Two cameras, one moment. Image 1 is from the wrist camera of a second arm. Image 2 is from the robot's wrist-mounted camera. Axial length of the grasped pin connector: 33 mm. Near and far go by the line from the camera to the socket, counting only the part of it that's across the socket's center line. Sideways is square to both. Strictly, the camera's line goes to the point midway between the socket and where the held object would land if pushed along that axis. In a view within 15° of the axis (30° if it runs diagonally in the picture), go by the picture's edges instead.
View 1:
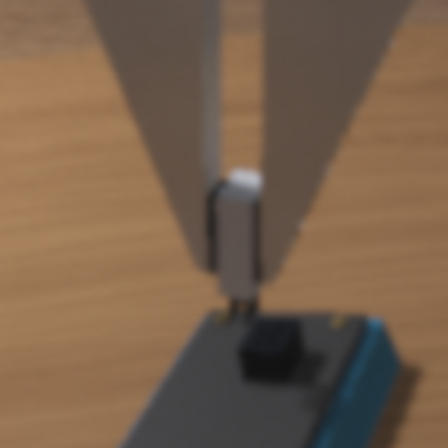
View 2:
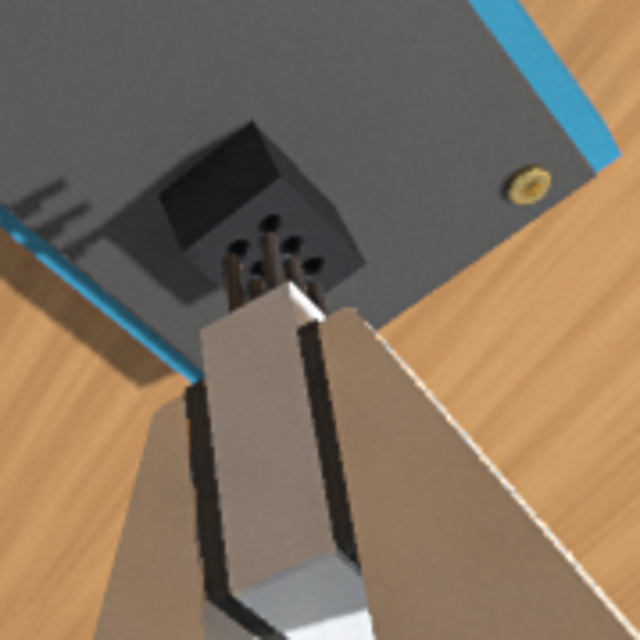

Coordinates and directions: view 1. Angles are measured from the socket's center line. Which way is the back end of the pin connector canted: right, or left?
It's canted right.

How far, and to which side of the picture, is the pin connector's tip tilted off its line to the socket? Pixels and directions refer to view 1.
8° to the left

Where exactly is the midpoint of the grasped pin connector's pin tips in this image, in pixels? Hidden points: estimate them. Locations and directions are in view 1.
[244, 313]

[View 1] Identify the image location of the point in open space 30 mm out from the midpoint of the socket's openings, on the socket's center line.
[248, 217]

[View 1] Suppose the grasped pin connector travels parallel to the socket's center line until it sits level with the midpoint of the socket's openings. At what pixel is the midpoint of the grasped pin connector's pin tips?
[252, 352]

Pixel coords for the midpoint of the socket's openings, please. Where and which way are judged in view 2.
[276, 258]

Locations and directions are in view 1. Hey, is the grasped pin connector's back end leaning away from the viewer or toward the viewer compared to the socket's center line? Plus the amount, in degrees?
toward, 7°

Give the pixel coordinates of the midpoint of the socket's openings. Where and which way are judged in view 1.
[268, 333]

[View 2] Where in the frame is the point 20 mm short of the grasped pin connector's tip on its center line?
[304, 465]

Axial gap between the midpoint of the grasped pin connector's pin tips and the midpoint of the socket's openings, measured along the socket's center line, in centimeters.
1.03 cm

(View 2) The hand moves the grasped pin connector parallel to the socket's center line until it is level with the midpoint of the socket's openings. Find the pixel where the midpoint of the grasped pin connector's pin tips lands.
[237, 199]

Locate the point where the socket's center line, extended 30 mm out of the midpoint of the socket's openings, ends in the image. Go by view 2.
[394, 502]

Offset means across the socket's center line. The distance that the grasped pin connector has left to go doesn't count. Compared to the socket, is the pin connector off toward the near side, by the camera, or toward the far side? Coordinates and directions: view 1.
Toward the near side, 6.9 mm.

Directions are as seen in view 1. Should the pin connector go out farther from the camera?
Yes

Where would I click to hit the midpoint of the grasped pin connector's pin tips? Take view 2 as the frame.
[273, 274]

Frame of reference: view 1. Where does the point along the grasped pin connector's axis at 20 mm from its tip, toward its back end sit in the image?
[244, 237]
